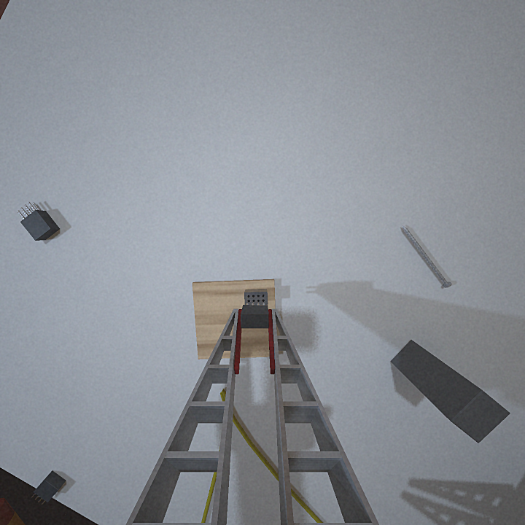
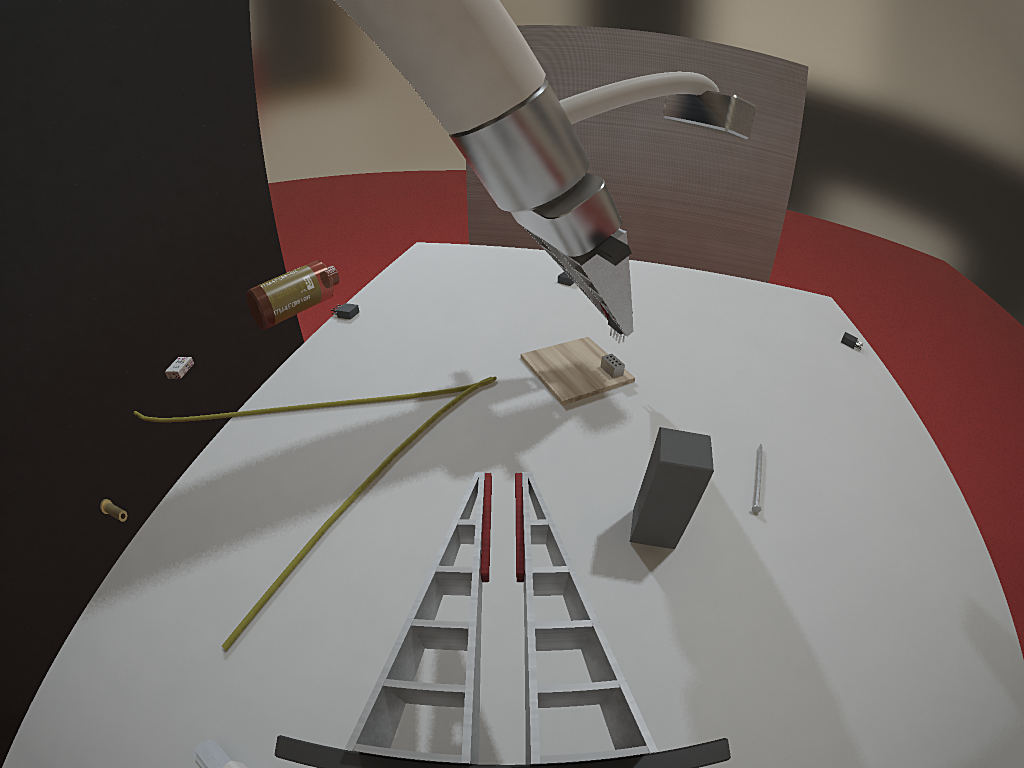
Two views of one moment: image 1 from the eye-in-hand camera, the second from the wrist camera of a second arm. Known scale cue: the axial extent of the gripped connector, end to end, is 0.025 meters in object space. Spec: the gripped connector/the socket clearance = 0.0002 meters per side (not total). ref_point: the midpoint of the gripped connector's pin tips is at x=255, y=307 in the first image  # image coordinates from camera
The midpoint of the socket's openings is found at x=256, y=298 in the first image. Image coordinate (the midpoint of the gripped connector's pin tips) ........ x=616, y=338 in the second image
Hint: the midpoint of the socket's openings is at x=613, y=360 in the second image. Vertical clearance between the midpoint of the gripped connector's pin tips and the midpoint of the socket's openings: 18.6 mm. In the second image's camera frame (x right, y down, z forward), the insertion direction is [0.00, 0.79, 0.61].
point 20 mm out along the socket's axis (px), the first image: x=255, y=307
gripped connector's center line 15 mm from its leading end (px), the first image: x=255, y=315
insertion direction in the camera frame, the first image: [0.01, -0.13, 0.99]
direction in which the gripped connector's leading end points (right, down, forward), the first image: [0.01, -0.13, 0.99]
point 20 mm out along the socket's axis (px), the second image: x=617, y=336
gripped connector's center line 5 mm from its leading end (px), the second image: x=617, y=332
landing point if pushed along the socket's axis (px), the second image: x=613, y=360
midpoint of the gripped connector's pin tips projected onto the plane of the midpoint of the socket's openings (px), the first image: x=256, y=298
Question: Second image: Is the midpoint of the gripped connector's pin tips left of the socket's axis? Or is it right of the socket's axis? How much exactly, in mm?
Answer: left, 0.1 mm
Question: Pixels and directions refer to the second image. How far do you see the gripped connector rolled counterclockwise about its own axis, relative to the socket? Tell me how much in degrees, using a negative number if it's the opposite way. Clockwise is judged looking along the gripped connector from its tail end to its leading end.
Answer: -2
